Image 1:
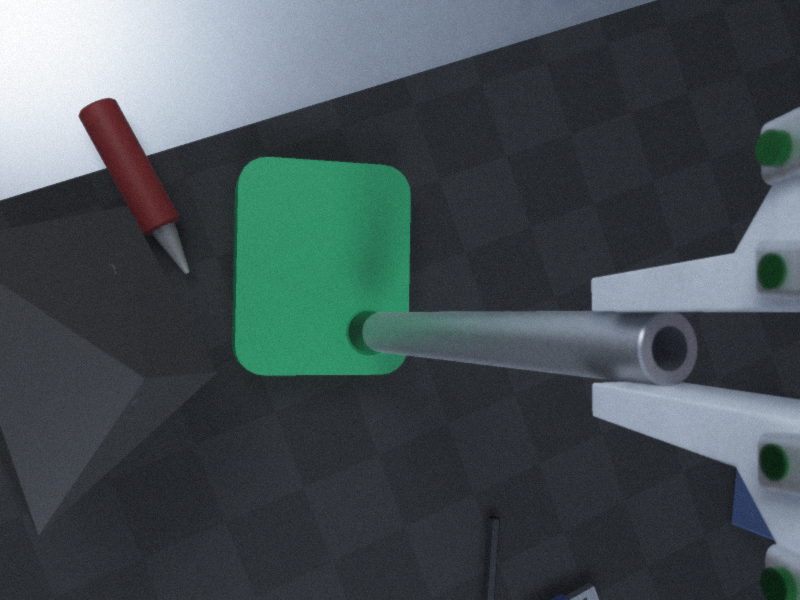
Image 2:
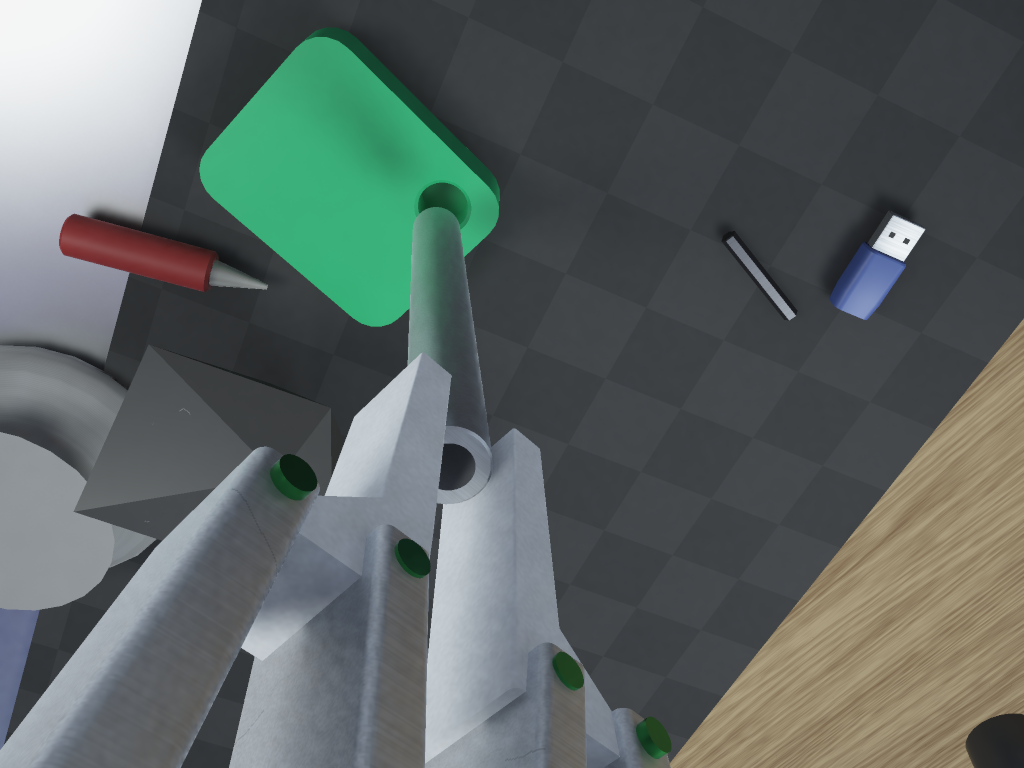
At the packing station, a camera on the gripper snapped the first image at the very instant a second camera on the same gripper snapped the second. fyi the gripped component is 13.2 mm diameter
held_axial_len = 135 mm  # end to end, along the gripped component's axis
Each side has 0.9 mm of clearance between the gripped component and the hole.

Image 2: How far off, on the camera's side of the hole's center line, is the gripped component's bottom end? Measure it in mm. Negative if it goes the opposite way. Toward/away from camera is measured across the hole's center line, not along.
-0.2
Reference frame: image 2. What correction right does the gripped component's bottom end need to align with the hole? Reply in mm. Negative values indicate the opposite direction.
0.5
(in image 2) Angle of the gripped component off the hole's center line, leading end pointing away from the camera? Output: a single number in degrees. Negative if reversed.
6
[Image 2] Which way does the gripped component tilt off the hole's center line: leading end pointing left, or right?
left
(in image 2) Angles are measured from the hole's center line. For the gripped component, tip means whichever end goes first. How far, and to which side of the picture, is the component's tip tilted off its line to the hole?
4° to the left
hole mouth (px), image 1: (369, 331)
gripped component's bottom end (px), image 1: (381, 332)
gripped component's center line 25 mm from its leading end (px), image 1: (411, 333)
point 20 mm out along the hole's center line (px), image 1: (383, 333)
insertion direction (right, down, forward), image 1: [-0.28, 0.01, 0.96]
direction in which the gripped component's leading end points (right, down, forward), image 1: [-0.40, 0.02, 0.92]
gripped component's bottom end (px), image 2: (436, 230)
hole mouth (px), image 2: (442, 208)
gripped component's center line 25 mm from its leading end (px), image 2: (437, 255)
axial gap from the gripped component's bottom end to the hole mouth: 18.5 mm
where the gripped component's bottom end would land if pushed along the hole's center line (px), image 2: (440, 208)
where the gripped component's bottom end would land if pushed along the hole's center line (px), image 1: (368, 330)
